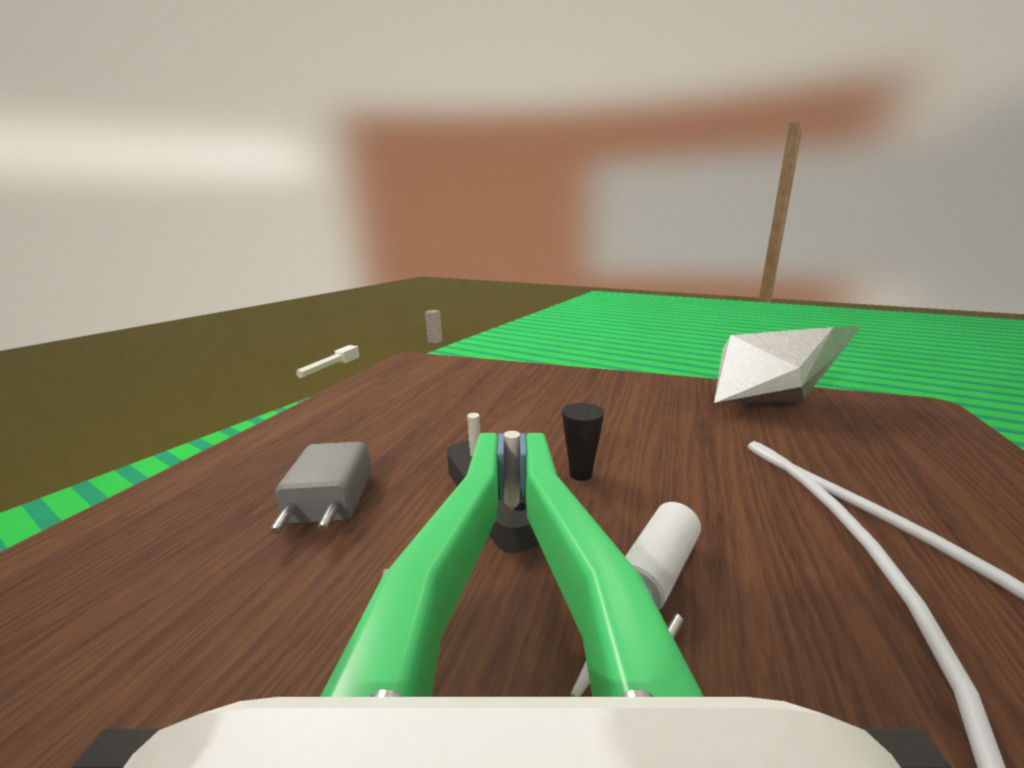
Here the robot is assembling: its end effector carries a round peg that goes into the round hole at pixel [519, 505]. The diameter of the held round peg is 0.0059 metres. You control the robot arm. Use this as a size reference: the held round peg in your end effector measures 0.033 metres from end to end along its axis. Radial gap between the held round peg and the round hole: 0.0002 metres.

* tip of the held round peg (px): [512, 509]
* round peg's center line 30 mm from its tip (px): [512, 441]
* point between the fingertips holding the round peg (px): [512, 455]
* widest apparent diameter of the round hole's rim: 15 px
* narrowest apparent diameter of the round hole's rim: 9 px
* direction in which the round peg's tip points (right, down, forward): [0.00, 0.94, 0.34]
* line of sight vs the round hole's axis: 53°
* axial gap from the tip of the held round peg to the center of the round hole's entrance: 7.1 mm
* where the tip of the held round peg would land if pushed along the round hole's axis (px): [512, 523]
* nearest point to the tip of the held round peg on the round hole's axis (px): [519, 491]

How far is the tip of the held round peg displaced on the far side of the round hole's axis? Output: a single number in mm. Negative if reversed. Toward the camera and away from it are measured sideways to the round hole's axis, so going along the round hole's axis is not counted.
-11.9

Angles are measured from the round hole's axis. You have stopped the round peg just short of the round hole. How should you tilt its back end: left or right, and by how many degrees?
Left, 2°

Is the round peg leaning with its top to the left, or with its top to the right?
Top to the right

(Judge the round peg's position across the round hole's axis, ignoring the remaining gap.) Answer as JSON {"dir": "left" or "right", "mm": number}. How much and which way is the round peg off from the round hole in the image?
{"dir": "left", "mm": 3.2}
